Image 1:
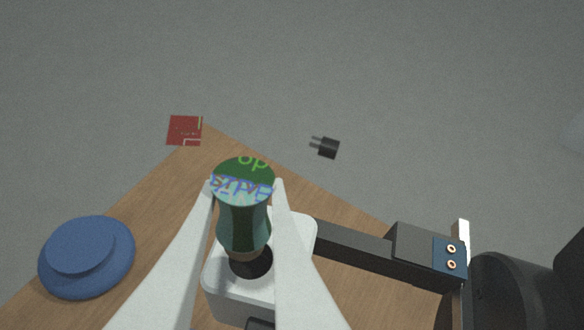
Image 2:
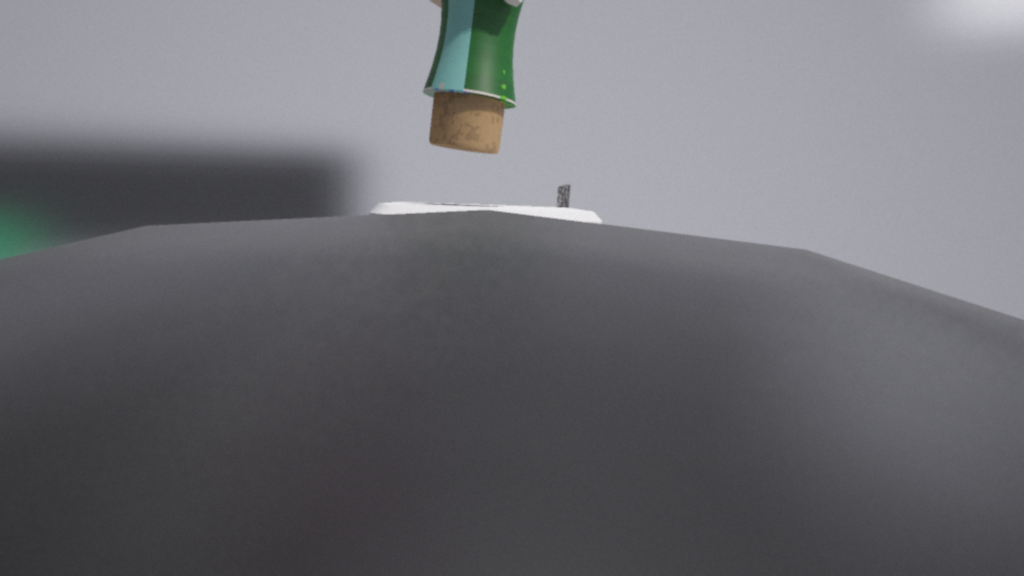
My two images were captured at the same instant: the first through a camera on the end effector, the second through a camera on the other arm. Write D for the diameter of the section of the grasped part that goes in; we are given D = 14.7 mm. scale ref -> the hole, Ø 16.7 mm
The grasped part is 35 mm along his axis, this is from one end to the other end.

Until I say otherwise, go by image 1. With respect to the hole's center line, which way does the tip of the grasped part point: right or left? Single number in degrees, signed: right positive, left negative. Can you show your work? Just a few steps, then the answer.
Tip at (244, 244)
30 mm back along its center line: (243, 191)
If it were straight, that would be at (238, 198)
The difference has a component of 4.9 px right
At about 3.36 px/mm, that's 4.9 / 3.36 = 1.5 mm
Its tail end leans asin(1.5 / 30) = 3° that way, so its tip points left
Answer: -3

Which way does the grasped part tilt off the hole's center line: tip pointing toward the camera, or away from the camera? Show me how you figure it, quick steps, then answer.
Tip at (244, 244)
30 mm back along its center line: (243, 191)
If it were straight, that would be at (238, 198)
The difference has a component of 7.0 px away from the camera
At about 2.77 px/mm, that's 7.0 / 2.77 = 2.5 mm
Its tail end leans asin(2.5 / 30) = 5° that way, so its tip points toward the camera
Answer: Toward

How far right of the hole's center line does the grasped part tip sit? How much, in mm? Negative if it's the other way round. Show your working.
Tip at (244, 244), hole at (251, 258)
Gap along the axis ≈ 11.5 mm
Pushed straight in, it lands at (245, 257)
Its miss has a component of 5.4 px left
Scale that way ≈ 2.64 px/mm
Offset = 5.4 / 2.64 = 2.0 mm
Answer: -2.0

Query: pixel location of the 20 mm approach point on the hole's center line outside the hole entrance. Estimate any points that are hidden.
(248, 233)

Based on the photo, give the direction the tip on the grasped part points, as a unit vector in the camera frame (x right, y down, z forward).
[-0.08, 0.68, 0.72]

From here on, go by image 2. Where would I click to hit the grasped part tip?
(463, 148)

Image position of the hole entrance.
(464, 205)

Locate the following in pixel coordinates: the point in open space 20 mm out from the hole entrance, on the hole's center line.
(466, 105)

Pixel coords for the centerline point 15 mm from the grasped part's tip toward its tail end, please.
(472, 73)

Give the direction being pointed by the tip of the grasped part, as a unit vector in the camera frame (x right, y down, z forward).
[-0.14, 0.98, 0.17]

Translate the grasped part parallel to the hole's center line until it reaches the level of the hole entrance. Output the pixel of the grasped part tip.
(462, 205)
